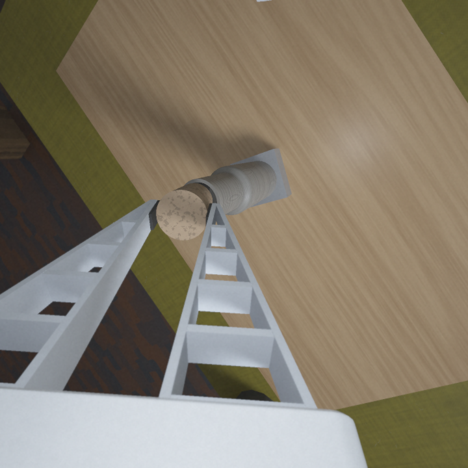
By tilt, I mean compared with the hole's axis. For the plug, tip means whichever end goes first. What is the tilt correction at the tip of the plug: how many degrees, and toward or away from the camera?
19° toward the camera

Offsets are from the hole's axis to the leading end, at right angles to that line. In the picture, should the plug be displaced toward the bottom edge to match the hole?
Yes

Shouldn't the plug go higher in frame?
No

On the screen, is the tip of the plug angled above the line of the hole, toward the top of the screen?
Yes

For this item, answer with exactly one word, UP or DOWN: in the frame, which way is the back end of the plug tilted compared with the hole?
DOWN
